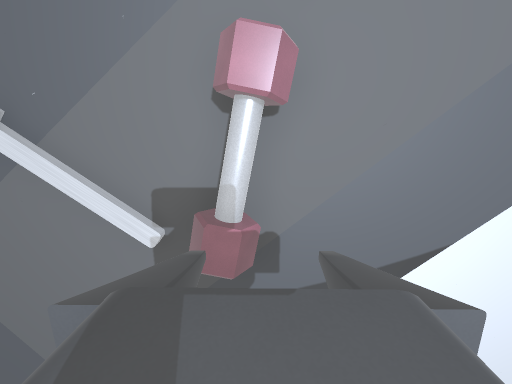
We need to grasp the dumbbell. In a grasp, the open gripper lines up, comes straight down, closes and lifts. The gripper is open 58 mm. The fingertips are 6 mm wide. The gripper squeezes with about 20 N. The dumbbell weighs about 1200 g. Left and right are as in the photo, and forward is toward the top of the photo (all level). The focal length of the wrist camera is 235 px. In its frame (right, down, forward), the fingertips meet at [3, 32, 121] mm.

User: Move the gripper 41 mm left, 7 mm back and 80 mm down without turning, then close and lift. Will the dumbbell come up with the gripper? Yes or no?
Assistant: No

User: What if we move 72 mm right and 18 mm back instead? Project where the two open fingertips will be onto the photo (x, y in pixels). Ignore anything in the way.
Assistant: [343, 288] and [456, 289]

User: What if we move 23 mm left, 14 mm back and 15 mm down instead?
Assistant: [174, 263] and [272, 263]
